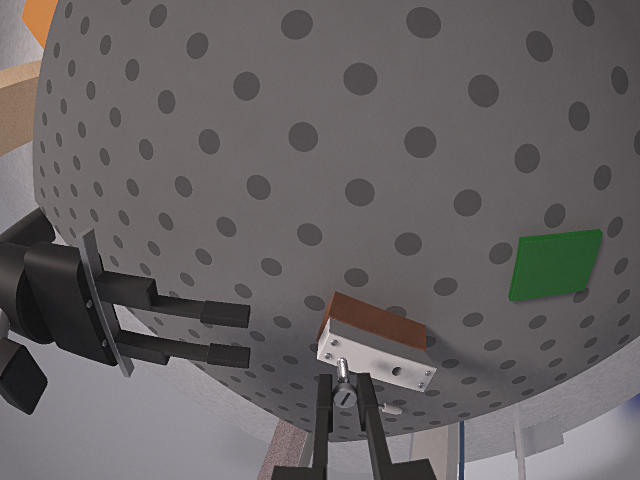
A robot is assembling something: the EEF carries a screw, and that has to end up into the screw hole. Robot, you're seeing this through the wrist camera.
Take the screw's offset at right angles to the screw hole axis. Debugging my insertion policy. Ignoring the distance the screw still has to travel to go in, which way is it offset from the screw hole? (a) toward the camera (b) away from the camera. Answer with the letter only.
a
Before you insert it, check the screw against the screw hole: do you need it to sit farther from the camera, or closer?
Farther
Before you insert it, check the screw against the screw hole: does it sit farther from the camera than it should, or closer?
Closer
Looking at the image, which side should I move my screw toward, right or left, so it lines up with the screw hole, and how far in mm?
Right, 30 mm
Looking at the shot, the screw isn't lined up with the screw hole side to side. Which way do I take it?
Right
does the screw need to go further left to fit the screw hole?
no
